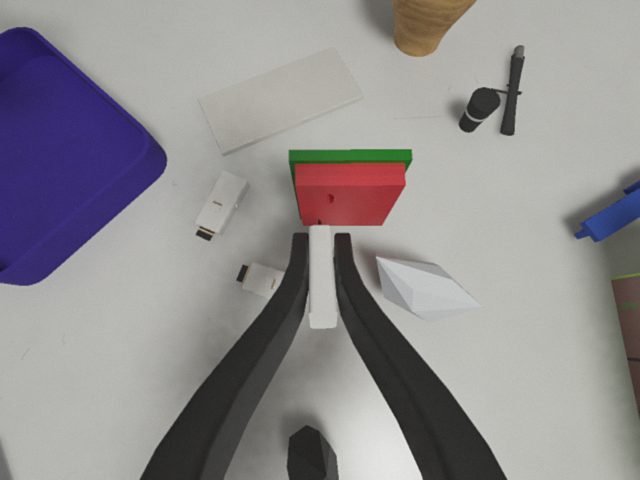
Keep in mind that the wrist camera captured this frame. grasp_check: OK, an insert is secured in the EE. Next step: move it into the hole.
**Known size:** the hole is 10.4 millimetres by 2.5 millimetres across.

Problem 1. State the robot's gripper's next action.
Swing the insert's tail end 17° away from the camera, pivoting on its tip. Shift the insert 0.005 m right. Then slide it straight in.
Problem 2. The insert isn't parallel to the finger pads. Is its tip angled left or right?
Left
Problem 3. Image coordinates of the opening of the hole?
(330, 199)
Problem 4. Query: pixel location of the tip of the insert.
(319, 225)
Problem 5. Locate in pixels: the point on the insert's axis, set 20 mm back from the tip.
(321, 269)
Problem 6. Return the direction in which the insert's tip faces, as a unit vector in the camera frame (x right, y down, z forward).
[-0.03, -0.84, 0.54]
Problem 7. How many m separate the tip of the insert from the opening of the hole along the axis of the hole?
0.011 m
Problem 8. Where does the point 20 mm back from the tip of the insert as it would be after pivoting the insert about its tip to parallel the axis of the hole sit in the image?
(319, 274)
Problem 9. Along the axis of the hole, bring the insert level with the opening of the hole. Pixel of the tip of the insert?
(319, 199)
